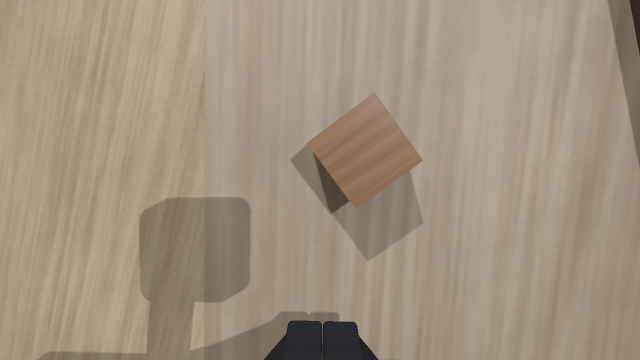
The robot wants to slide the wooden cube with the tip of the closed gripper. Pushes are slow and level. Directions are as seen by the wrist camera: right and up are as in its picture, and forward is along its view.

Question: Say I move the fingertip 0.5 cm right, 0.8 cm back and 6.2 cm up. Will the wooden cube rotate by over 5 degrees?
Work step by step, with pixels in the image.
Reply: The push goes from (322, 335) to (337, 138).
In the image, it goes mostly up.
The center of mass is at (361, 150).
The push's line passes left of the center of mass.
Pushing up, left of the center of mass, turns it clockwise.
Answer: Yes
